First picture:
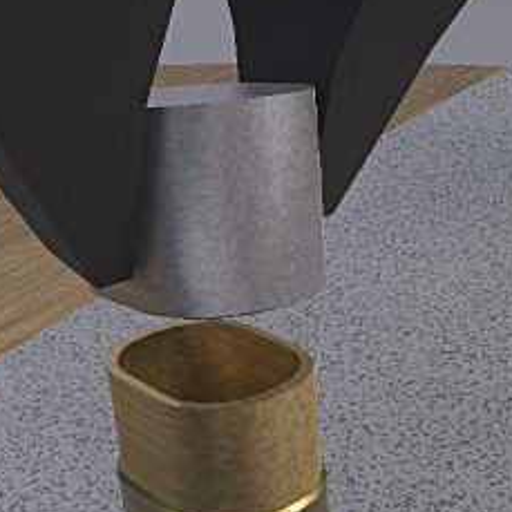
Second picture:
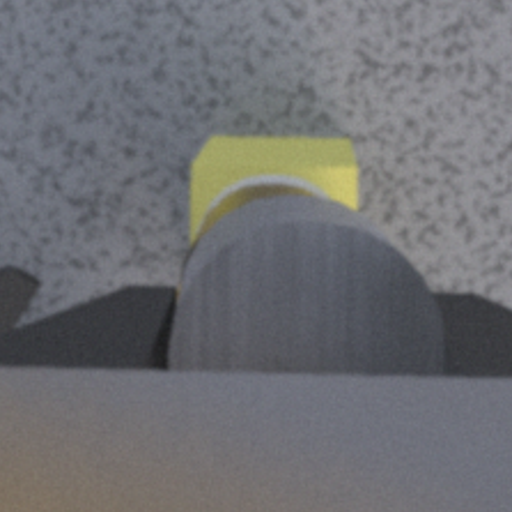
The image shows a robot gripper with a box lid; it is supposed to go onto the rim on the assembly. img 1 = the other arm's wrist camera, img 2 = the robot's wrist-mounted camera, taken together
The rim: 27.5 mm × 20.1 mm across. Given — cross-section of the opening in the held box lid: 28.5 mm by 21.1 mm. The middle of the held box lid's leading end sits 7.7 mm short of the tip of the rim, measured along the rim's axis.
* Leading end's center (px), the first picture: [204, 283]
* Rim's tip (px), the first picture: [206, 359]
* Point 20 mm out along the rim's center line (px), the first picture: [187, 198]
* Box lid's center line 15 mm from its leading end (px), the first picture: [193, 161]
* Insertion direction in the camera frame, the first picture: [0.12, 0.89, 0.44]
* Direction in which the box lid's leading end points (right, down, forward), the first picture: [0.10, 0.93, 0.36]
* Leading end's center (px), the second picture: [292, 347]
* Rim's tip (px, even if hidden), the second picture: [260, 364]
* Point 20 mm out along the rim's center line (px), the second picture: [252, 427]
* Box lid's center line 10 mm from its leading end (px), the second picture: [298, 370]
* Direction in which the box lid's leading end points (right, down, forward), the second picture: [-0.08, 0.08, 0.99]
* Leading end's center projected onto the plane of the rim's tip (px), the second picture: [293, 327]
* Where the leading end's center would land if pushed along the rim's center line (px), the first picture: [211, 340]
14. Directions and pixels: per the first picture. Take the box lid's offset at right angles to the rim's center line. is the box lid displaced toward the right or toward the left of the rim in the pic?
toward the right
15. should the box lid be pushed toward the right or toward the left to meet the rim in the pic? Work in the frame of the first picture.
toward the left
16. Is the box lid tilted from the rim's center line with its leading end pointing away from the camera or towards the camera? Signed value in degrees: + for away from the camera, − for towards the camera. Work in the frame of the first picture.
-5
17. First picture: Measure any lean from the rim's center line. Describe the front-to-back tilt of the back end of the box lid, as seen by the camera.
Leaning away from the camera
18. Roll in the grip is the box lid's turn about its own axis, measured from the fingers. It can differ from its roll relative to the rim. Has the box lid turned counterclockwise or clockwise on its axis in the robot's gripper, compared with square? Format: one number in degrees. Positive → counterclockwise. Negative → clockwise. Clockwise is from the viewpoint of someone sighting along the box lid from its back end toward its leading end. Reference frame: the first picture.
0
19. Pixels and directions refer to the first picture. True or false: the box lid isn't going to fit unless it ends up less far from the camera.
True
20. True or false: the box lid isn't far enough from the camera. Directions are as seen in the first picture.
False
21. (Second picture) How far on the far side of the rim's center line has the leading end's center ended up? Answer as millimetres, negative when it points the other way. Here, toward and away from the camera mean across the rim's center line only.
-4.4
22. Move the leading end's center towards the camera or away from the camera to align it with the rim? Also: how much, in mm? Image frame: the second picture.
4.4 mm away
